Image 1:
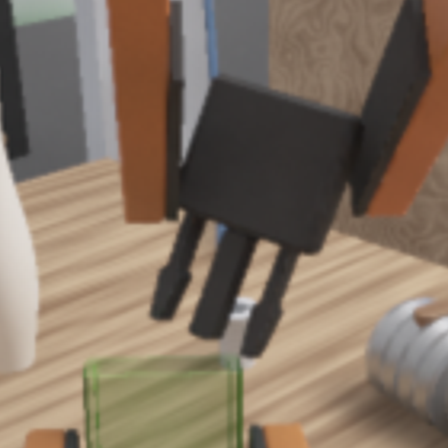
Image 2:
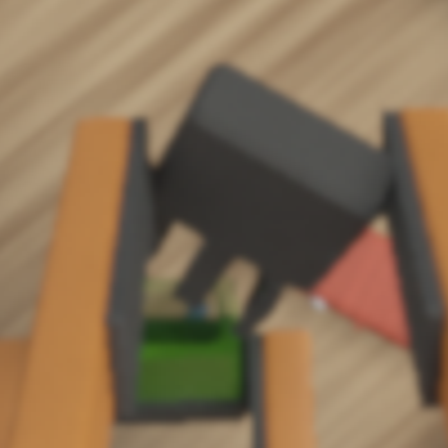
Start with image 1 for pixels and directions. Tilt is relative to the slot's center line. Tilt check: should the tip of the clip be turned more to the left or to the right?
right
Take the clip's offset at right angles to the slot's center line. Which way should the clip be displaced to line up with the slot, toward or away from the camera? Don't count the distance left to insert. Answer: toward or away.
toward
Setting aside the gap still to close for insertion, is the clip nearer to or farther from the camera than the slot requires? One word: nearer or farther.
farther
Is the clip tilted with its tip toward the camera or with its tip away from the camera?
It's tilted 5.1° with its tip toward the camera.
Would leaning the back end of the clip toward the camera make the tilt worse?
No
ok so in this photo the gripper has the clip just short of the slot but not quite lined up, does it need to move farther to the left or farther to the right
farther to the left
